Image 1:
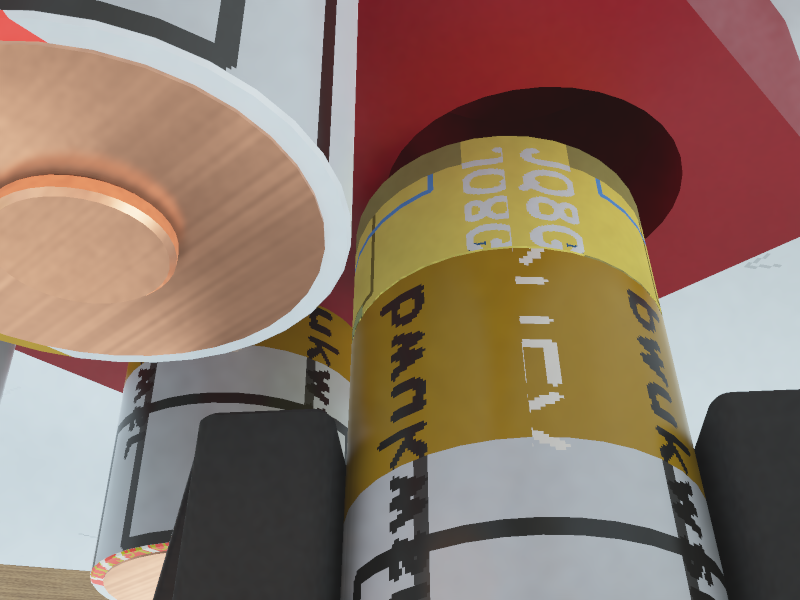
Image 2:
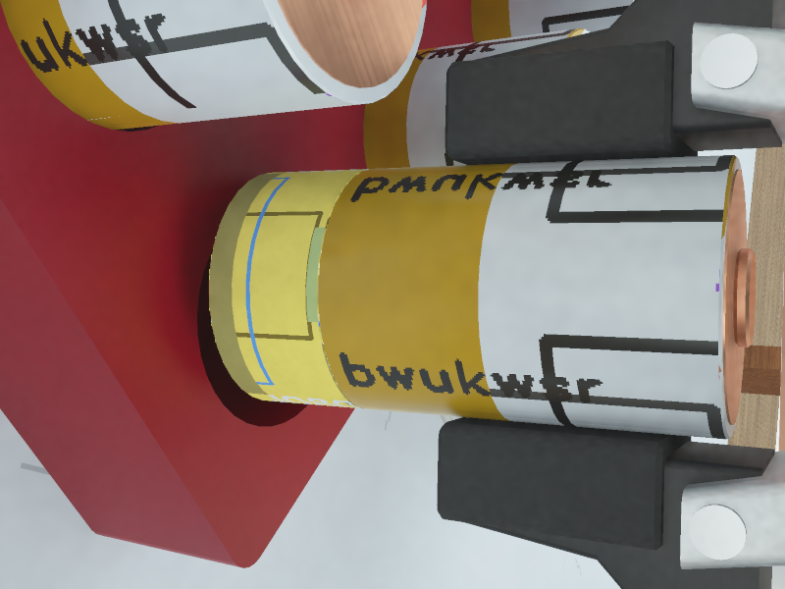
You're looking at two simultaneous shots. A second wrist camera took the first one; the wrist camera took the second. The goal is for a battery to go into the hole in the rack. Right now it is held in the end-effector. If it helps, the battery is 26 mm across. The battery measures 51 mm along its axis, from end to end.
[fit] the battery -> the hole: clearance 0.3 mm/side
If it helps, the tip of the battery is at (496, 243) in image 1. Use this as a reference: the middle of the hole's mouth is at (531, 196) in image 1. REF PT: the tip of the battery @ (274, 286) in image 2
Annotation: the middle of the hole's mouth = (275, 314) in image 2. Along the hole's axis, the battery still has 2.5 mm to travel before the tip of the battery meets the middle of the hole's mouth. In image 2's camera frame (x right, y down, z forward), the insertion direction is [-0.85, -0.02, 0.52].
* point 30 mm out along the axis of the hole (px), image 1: (566, 510)
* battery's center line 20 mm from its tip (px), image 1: (513, 425)
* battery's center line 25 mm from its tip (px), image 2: (480, 291)
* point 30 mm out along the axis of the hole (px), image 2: (505, 324)
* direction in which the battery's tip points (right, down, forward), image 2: [-0.91, -0.02, 0.42]
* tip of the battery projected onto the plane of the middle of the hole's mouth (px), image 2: (257, 286)
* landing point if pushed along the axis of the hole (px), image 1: (494, 222)
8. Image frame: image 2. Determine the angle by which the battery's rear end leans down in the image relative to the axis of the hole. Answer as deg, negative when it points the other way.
0
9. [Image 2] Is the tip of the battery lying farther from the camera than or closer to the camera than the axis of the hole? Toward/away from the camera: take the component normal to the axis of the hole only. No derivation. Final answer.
closer
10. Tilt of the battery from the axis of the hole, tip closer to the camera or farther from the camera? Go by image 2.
closer
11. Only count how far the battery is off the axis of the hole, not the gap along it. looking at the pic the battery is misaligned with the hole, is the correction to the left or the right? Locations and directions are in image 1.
to the right
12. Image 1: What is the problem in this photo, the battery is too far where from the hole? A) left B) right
A
